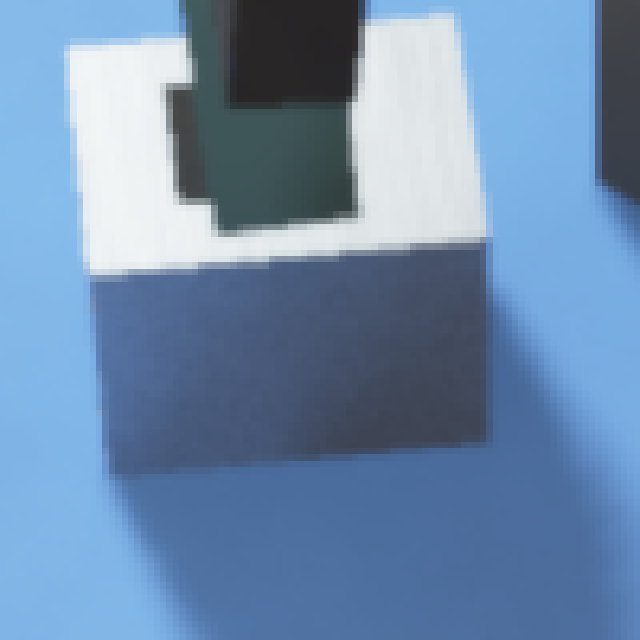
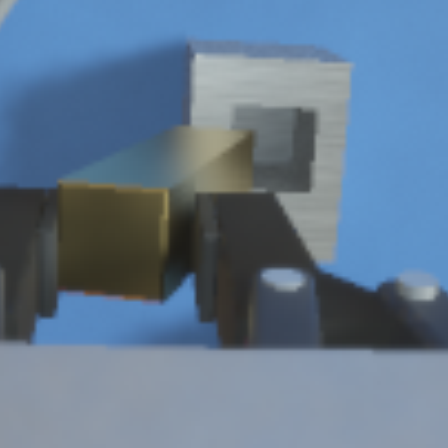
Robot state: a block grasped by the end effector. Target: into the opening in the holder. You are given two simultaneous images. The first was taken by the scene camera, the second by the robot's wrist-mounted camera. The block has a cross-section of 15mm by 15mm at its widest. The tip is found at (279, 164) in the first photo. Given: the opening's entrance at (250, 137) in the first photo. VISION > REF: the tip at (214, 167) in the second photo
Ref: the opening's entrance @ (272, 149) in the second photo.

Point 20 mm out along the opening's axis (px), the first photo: (244, 6)
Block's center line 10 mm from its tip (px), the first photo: (273, 121)
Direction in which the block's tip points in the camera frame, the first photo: [0.09, 0.46, 0.88]
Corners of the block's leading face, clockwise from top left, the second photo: (180, 127), (252, 133), (248, 206), (177, 200)
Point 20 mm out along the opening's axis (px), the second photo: (287, 171)
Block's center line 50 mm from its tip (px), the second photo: (143, 217)
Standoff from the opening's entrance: 9.2 mm
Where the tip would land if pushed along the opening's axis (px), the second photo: (211, 157)
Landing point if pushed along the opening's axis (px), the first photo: (281, 223)
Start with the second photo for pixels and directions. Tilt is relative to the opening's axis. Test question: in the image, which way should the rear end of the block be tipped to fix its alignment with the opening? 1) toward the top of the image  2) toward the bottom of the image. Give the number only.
2
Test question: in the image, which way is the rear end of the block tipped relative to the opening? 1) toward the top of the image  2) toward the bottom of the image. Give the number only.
1
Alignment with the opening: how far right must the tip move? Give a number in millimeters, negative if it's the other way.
+12.4
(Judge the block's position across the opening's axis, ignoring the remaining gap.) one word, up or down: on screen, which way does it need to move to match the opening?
up
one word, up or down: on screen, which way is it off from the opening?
down
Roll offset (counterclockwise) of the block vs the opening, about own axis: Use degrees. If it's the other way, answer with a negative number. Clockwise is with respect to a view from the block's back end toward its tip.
+1
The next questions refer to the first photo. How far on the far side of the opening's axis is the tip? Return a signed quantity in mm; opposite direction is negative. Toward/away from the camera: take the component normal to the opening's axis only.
-12.2
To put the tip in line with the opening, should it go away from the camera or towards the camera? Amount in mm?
Away, 12.2 mm
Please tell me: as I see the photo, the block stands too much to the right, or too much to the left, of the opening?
Too much to the right
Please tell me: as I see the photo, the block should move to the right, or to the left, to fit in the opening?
To the left
